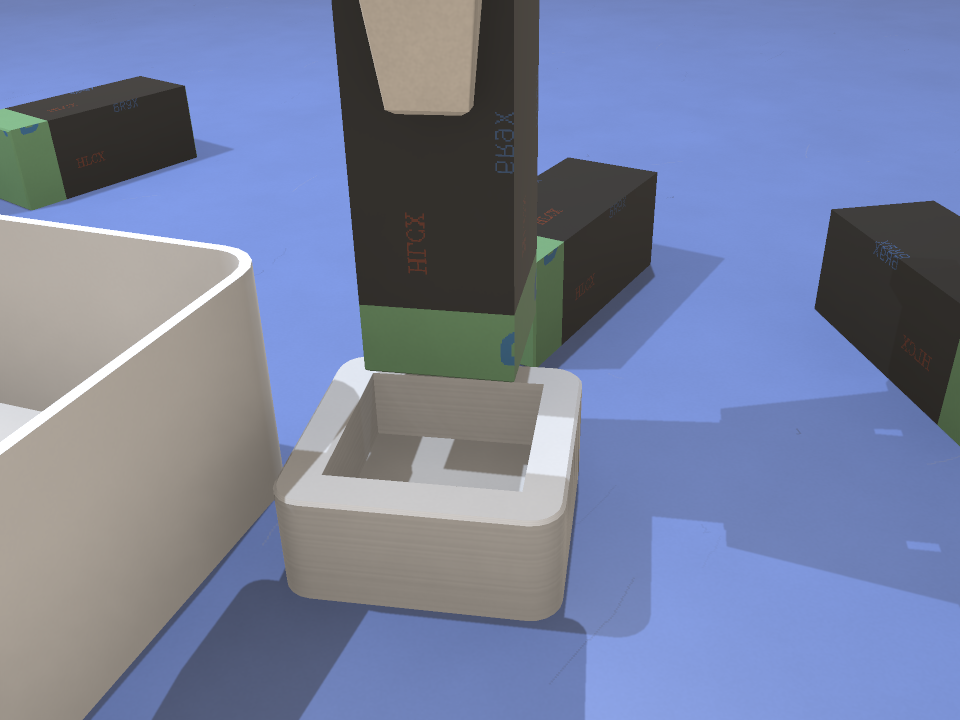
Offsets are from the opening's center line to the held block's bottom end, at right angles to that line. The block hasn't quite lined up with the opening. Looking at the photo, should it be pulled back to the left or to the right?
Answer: It should be pulled back to the left.

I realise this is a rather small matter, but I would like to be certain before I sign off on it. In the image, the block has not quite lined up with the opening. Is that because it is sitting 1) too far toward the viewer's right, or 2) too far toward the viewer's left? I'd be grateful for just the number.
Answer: 1

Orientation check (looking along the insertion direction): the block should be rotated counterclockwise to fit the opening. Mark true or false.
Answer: True

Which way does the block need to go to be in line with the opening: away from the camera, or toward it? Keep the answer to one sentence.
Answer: It needs to go toward the camera.

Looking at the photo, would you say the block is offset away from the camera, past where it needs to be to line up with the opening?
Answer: Yes
